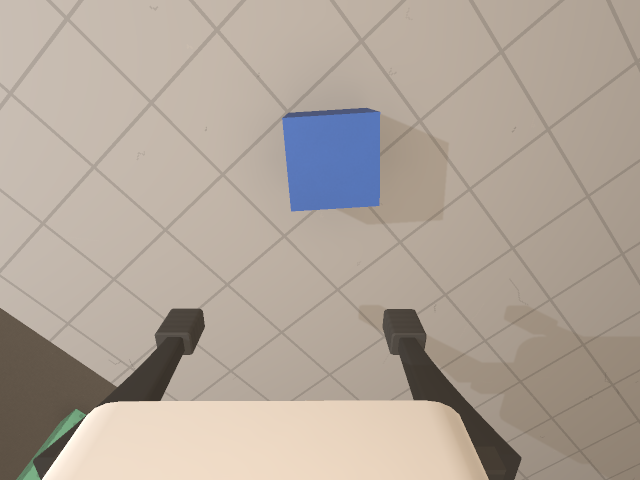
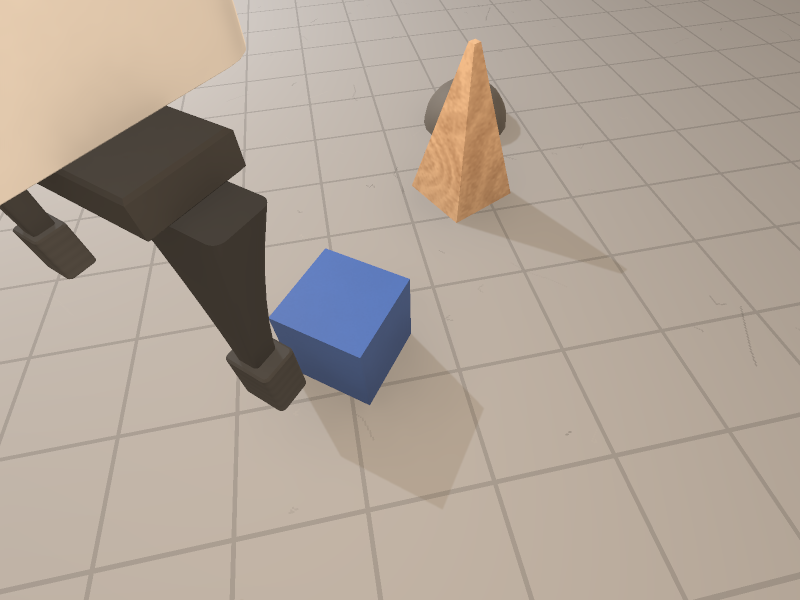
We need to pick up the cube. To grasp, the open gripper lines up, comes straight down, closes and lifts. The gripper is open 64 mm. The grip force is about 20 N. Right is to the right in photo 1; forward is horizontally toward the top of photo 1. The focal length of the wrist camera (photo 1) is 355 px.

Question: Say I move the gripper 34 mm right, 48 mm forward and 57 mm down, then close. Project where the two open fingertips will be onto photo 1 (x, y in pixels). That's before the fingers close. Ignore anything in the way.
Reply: (301, 154) and (440, 156)

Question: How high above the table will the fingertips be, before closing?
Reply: 17 mm

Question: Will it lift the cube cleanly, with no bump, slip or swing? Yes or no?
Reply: No
